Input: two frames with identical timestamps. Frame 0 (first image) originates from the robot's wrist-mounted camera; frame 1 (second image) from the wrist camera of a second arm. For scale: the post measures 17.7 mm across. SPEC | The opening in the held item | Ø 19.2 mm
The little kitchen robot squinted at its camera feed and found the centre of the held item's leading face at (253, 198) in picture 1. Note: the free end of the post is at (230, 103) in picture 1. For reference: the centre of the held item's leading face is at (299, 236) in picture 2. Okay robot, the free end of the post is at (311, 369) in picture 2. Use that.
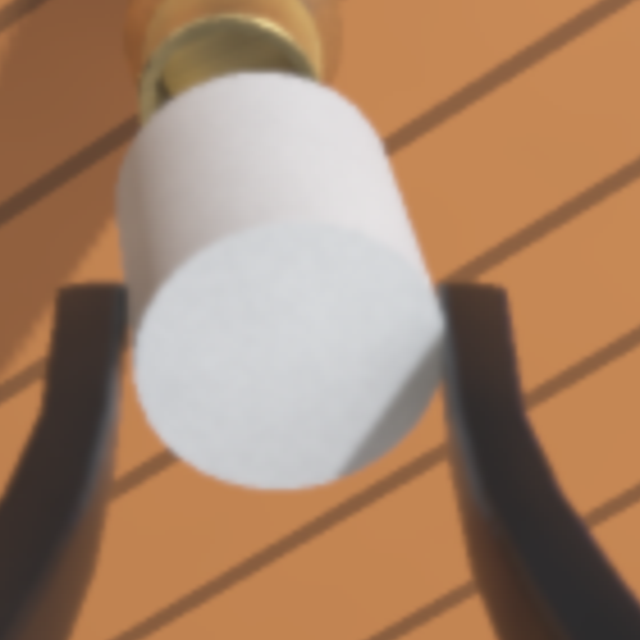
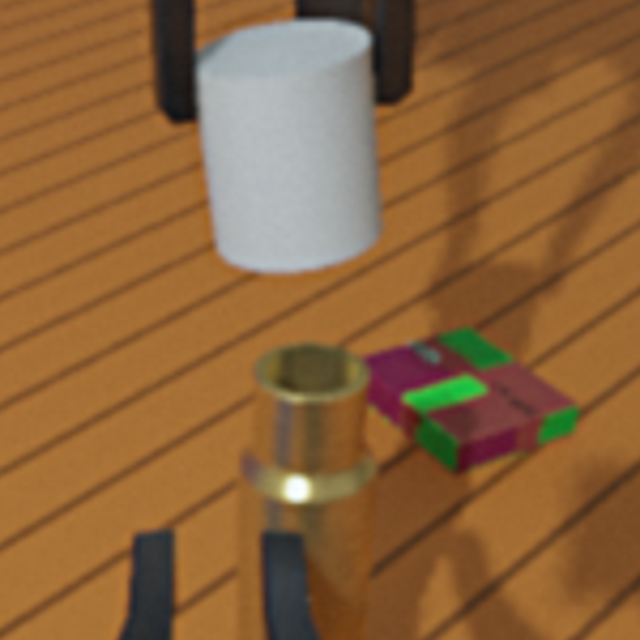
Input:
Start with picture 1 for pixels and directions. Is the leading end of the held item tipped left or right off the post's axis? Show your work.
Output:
Leading end at (253, 198)
20 mm back along its center line: (280, 314)
If it were straight, that would be at (251, 299)
The difference has a component of 29.7 px right
At about 12.73 px/mm, that's 29.7 / 12.73 = 2.3 mm
Its tail end leans asin(2.3 / 20) = 7° that way, so its leading end points left
Answer: left
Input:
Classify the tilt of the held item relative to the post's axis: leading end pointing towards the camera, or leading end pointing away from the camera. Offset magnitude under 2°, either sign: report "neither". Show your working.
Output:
If it were straight, the held item would be seen about 23° from end-on
It's seen about 28° from end-on
Its tail end leans 28 - 23 = 5° away from the camera, so its leading end points towards the camera
Answer: towards
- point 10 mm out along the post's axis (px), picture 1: (228, 143)
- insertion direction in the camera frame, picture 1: [0.00, -0.45, 0.89]
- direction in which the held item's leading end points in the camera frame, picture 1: [-0.11, -0.51, 0.85]
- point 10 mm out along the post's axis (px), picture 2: (313, 311)
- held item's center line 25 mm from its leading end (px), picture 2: (281, 62)
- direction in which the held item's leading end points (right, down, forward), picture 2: [0.13, 0.81, 0.57]
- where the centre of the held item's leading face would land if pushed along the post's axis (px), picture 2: (295, 370)
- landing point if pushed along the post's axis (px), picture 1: (255, 105)
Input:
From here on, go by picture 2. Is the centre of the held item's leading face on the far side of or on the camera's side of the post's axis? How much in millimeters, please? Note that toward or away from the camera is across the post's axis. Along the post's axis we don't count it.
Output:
camera's side, 0.6 mm
